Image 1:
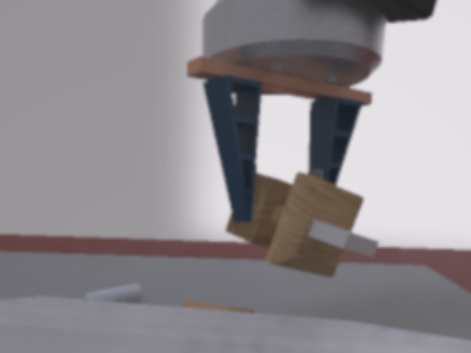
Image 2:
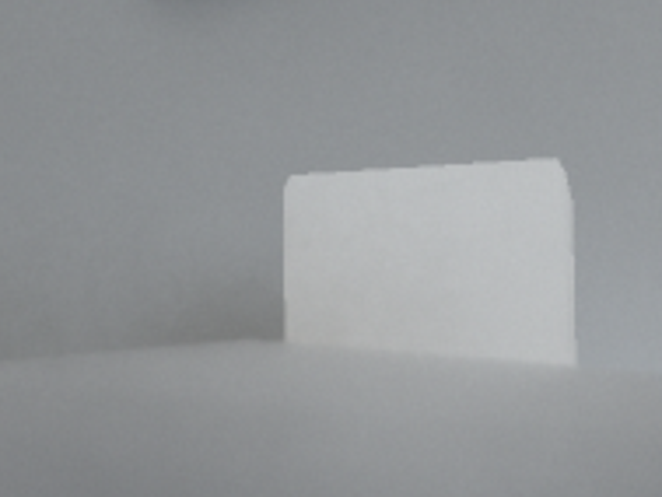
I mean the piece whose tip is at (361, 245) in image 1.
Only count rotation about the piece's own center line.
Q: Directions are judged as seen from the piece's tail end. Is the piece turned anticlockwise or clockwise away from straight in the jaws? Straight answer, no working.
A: Anticlockwise
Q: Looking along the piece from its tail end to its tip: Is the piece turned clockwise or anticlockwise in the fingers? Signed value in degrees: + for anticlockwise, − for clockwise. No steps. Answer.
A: 11
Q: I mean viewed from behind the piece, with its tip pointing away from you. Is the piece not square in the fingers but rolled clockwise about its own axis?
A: No
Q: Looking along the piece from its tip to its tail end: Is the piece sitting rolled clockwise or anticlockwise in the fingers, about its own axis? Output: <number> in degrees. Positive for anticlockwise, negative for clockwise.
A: -11
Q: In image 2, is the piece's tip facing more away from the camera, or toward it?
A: Away
